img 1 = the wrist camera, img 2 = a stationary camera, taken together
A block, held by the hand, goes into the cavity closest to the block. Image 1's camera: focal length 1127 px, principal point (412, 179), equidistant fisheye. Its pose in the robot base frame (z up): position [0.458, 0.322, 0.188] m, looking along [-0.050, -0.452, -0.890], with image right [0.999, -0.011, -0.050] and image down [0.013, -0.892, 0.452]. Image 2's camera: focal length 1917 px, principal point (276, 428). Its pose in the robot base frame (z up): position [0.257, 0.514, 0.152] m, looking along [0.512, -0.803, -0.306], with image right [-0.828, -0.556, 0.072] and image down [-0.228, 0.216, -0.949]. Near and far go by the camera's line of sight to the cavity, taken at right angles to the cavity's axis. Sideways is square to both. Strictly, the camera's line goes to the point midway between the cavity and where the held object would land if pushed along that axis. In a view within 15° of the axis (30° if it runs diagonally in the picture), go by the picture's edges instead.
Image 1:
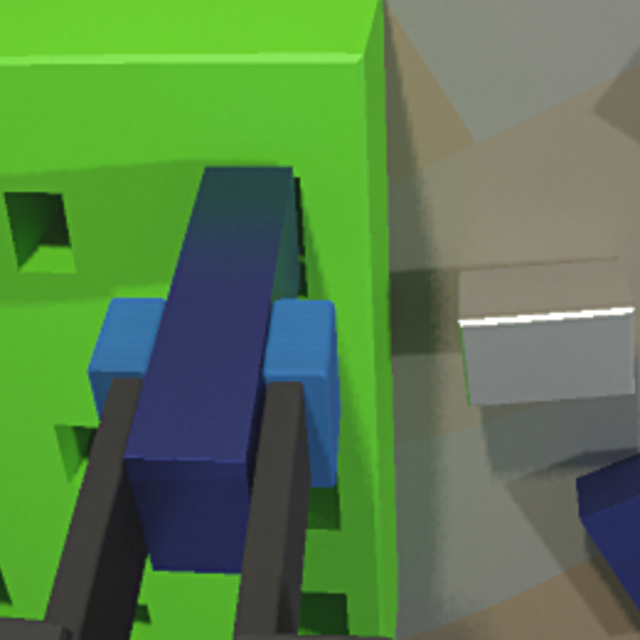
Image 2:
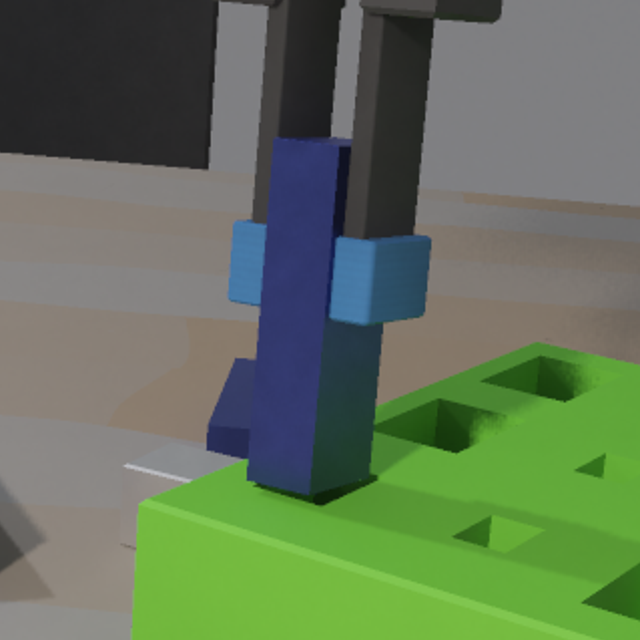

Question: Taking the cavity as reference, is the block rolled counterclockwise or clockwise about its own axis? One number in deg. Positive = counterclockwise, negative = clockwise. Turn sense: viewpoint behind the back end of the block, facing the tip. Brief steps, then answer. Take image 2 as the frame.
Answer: Across its tip, its midline runs from (277, 472) to (339, 486)
Matched to the cavity, that would run from (277, 472) to (340, 486)
So it's rolled about 1° clockwise
So: -1
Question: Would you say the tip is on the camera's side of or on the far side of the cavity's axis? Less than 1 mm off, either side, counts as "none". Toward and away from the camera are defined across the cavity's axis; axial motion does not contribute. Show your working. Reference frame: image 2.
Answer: Image 2: tip at (308, 479), cavity at (319, 481)
Image 1: tip at (253, 221), cavity at (257, 238)
Let g be the gap along the axis, d the offset away from image 2's camera, and s the offset to the right in image 2
s ≈ -1.9 mm
In image 2 it looks 0.2 mm out along the axis: 0.94 g + 0.33 d = 0.2
In image 1 it looks -1.4 mm across the axis (right is positive): 0.79 d - 0.62 s = -1.4
Solving: g = 1.4 mm, d = -3.3 mm
So: camera's side
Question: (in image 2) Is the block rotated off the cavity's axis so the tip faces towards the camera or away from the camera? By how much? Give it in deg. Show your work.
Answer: Tip at (308, 479)
50 mm back along its center line: (332, 198)
If it were straight, that would be at (331, 202)
The difference has a component of 5.7 px away from the camera
At about 1.11 px/mm, that's 5.7 / 1.11 = 5.1 mm
Its back end leans asin(5.1 / 50) = 6° that way, so its tip points towards the camera
So: towards, 6°
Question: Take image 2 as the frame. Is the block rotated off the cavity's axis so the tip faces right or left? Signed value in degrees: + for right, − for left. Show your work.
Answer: Tip at (308, 479)
50 mm back along its center line: (332, 198)
If it were straight, that would be at (331, 202)
The difference has a component of 1.4 px right
At about 5.83 px/mm, that's 1.4 / 5.83 = 0.2 mm
Its back end leans asin(0.2 / 50) = 0° that way
So: 0
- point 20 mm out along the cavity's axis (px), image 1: (233, 309)
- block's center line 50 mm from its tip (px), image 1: (207, 458)
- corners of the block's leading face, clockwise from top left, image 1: (205, 166), (293, 166), (300, 273), (217, 273)
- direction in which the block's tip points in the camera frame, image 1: [0.00, -0.53, 0.85]
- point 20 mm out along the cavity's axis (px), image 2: (327, 374)
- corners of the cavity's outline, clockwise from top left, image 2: (251, 485), (316, 458), (384, 477), (321, 506)
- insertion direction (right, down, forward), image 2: [-0.07, 0.95, 0.31]
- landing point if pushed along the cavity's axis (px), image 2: (307, 486)
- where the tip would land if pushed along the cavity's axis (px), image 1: (255, 217)
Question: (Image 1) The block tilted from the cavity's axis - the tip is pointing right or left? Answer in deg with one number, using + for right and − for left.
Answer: -4
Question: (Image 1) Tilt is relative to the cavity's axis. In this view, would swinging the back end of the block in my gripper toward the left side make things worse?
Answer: No
